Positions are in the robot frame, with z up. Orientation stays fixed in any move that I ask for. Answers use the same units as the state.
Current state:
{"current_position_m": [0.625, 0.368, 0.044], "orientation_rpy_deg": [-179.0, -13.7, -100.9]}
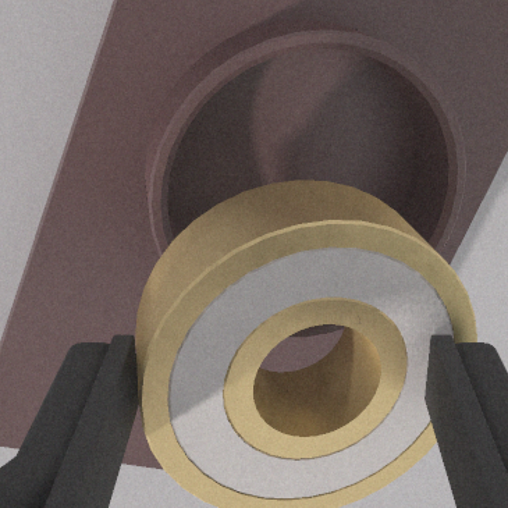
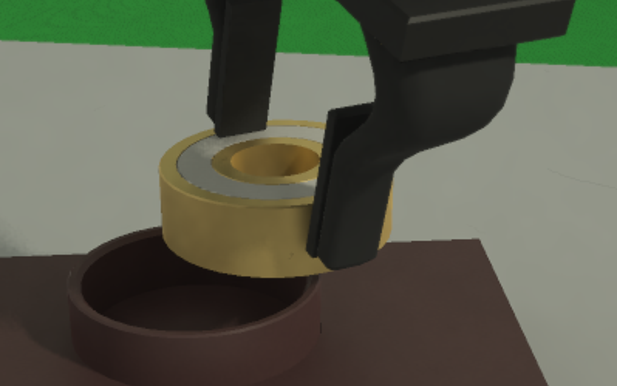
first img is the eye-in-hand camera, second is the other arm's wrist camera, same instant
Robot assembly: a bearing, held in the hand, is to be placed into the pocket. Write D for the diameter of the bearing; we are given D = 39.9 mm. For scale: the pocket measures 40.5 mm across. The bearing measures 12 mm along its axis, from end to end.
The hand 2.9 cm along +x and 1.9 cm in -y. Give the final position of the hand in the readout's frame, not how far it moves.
[0.654, 0.349, 0.044]

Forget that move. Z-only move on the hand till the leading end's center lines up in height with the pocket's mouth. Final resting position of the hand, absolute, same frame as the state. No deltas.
[0.625, 0.368, 0.035]
